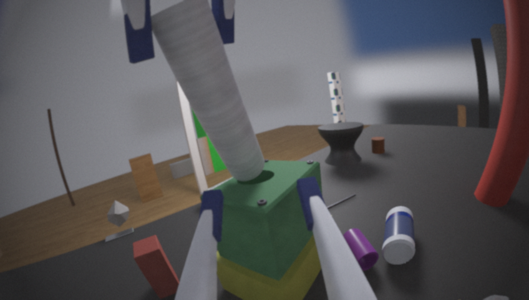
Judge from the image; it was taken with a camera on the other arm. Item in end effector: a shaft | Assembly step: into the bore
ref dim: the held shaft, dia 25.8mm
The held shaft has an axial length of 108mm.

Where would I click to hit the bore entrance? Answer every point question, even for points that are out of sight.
(255, 176)
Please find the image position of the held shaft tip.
(246, 165)
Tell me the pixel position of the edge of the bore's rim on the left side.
(236, 180)
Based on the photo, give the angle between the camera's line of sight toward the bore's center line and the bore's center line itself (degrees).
70.2°
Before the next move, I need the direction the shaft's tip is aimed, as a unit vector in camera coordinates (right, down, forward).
[0.21, 0.64, 0.74]
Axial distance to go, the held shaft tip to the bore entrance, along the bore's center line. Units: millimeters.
7.6 mm
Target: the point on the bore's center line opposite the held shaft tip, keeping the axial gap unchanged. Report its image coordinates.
(253, 166)
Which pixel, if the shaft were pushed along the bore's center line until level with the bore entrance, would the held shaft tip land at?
(248, 175)
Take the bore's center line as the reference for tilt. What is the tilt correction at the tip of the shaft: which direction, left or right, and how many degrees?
Left, 8.9°
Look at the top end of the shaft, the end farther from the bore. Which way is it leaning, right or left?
Left
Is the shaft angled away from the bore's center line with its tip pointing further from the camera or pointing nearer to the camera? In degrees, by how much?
further, 34.9°
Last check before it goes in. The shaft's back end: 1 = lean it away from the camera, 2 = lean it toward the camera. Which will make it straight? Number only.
1
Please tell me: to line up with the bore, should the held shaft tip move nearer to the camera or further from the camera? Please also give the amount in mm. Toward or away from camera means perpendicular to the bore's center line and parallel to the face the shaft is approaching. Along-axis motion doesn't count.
nearer, 5.9 mm
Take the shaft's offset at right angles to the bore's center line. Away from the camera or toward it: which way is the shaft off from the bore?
away
